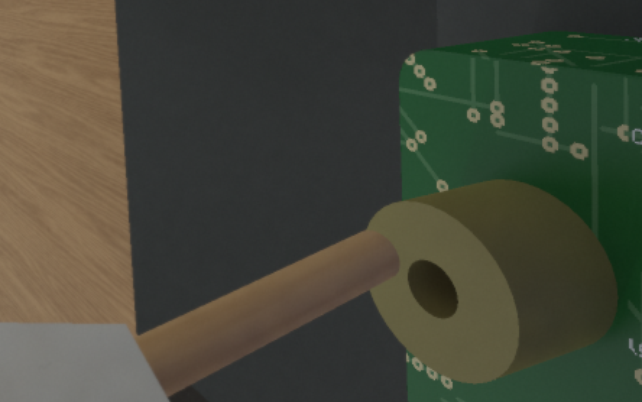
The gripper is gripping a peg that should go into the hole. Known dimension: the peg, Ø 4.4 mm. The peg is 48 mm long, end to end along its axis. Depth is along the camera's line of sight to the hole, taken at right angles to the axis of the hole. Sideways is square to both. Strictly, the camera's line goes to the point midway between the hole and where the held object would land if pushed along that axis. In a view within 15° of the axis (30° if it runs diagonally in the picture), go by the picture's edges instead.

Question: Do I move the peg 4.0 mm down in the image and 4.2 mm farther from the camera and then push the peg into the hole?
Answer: No. Tilt the peg's rear end 8 degrees up in the image and 6 degrees farther from the camera, pivoting on its leading end. Then make that move, and slide it straight in.
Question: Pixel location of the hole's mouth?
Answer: (432, 288)
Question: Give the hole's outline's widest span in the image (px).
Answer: 66 px
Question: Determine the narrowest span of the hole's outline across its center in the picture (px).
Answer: 40 px
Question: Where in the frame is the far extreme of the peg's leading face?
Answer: (359, 260)
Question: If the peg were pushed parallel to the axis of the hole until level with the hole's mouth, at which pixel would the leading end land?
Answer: (442, 237)
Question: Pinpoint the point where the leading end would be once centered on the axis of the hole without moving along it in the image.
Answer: (367, 307)
